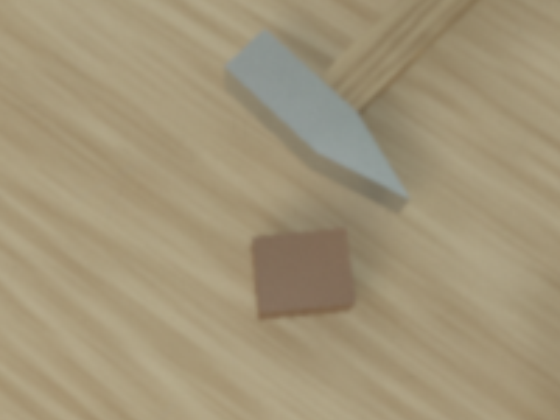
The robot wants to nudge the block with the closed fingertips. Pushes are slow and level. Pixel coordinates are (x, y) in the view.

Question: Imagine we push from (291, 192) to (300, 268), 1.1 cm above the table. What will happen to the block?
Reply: It slides along with almost no turn.
